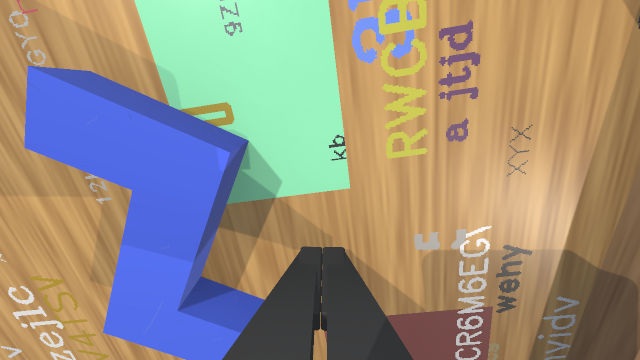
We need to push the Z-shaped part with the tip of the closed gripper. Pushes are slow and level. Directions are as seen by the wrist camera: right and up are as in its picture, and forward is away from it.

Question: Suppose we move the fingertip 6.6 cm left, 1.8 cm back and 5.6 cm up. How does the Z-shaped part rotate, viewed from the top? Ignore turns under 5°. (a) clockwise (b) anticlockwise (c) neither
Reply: b

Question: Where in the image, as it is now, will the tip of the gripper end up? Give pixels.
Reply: [142, 114]
